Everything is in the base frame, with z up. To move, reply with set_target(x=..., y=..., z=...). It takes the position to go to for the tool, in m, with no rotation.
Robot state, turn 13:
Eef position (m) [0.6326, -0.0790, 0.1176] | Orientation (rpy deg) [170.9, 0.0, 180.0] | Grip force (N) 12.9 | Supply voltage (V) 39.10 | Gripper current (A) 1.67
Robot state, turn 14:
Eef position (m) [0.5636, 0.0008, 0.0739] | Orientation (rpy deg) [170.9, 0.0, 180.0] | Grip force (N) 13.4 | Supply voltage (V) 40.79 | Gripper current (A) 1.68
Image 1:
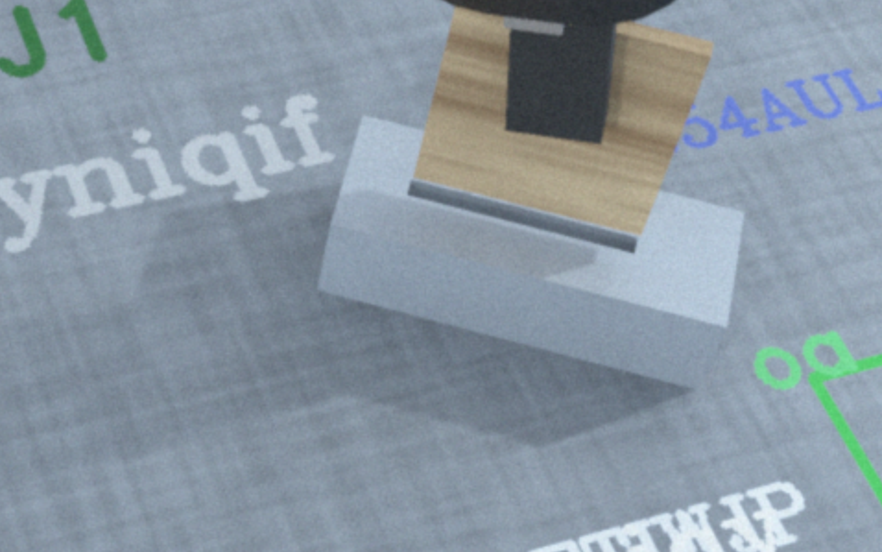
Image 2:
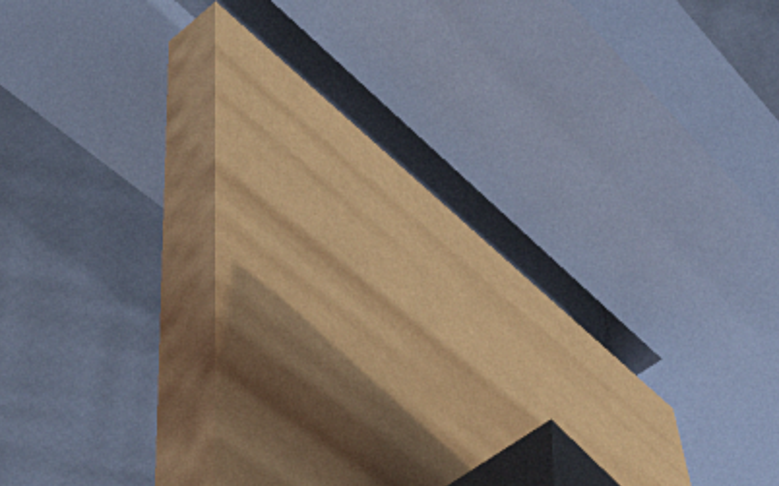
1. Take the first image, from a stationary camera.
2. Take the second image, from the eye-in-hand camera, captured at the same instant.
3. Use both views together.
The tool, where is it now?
[0.5636, 0.0008, 0.0739]
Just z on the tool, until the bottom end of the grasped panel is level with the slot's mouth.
set_target(x=0.5636, y=0.0008, z=0.0671)
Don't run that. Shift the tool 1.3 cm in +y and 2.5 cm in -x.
set_target(x=0.5386, y=0.0138, z=0.0739)
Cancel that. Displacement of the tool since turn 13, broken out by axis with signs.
[-0.0690, 0.0798, -0.0437]
